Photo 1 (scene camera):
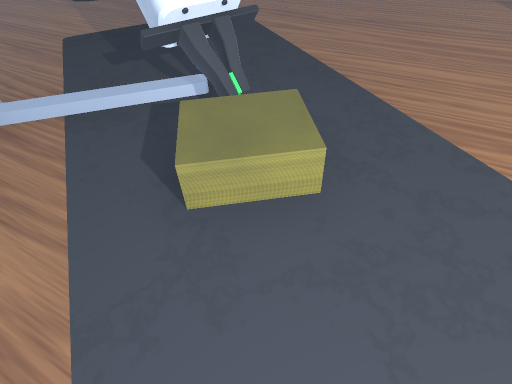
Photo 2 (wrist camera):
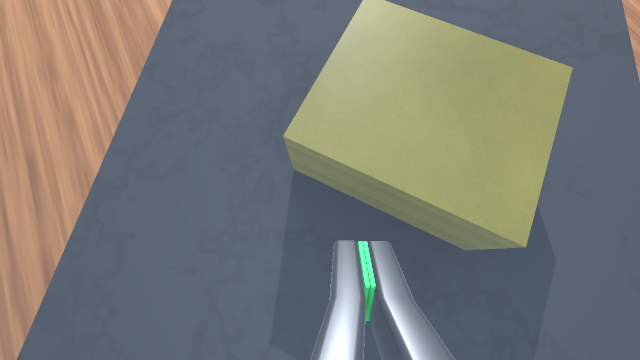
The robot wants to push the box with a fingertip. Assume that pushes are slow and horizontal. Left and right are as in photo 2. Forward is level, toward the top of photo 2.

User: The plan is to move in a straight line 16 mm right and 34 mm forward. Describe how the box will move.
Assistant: It slides along with almost no turn.

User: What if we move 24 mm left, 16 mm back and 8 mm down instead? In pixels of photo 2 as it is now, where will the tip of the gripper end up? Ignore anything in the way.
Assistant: (296, 301)

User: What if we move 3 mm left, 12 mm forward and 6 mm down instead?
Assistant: (349, 227)

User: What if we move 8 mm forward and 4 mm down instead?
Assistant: (357, 238)
